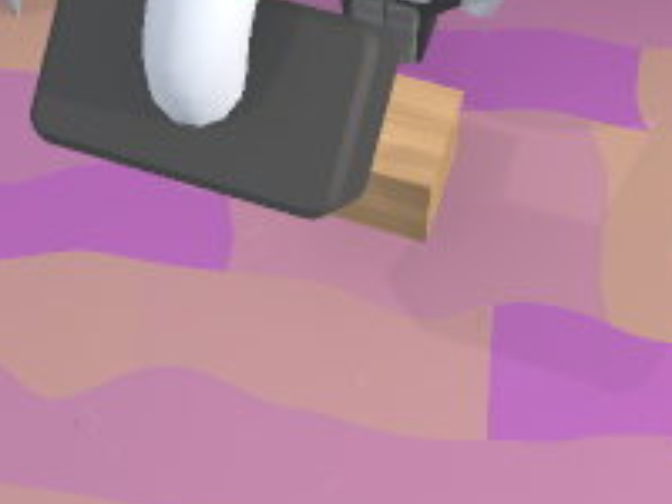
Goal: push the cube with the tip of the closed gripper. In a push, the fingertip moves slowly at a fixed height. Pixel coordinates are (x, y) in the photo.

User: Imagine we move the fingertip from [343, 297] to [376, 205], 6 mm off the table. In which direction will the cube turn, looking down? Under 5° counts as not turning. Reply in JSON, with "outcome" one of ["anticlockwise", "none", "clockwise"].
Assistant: {"outcome": "none"}

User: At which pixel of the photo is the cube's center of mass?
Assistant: [389, 153]

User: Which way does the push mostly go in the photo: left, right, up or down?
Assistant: up
